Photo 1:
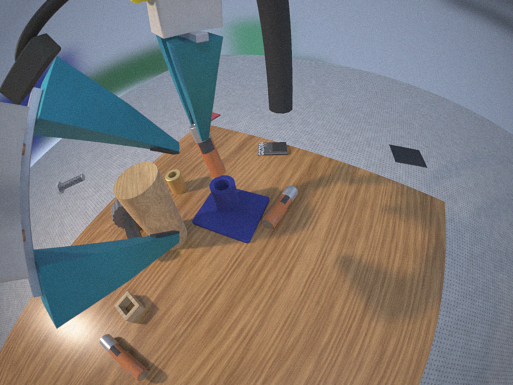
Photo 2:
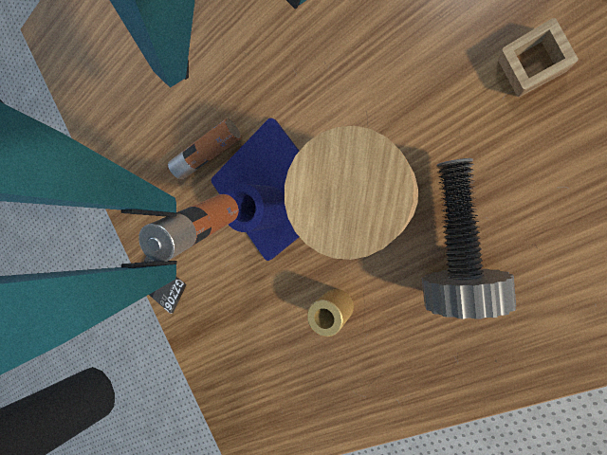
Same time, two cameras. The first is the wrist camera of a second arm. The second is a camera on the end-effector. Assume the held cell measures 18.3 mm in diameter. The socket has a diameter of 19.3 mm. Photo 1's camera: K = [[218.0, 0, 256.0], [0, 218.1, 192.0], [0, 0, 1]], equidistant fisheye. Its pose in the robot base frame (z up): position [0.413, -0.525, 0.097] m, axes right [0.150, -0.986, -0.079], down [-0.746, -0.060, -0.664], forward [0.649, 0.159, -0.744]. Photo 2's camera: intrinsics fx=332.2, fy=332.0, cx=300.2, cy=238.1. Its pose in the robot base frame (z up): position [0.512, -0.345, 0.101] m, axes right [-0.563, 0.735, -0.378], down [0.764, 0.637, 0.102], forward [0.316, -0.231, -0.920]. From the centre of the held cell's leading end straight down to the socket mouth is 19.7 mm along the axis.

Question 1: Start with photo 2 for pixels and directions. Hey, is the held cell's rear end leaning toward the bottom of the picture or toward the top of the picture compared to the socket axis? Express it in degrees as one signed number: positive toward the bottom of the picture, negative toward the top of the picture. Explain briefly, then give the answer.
Tip at (225, 208)
50 mm back along its center line: (176, 233)
If it were straight, that would be at (164, 210)
The difference has a component of 23.3 px toward the bottom of the picture
At about 2.08 px/mm, that's 23.3 / 2.08 = 11.2 mm
Its rear end leans asin(11.2 / 50) = 13° that way, so its tip points toward the top of the picture
=> 13
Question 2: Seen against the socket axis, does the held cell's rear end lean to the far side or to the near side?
near side
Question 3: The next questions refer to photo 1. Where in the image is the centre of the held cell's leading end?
(218, 172)
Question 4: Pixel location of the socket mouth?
(222, 184)
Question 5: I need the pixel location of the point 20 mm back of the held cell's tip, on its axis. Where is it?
(212, 158)
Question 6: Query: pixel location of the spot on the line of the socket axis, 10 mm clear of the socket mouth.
(220, 178)
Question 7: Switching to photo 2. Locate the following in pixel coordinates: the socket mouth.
(242, 208)
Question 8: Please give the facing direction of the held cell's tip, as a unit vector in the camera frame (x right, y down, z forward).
[0.27, -0.32, 0.91]
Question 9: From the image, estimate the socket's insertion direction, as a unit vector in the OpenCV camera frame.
[0.38, -0.10, 0.92]
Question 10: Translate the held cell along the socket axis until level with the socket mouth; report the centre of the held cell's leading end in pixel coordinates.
(242, 207)
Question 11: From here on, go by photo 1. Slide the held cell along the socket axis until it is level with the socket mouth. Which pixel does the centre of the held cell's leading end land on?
(221, 184)
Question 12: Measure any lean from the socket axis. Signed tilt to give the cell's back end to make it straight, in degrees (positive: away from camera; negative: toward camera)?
-11°
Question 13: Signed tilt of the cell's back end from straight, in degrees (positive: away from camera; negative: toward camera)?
+11°
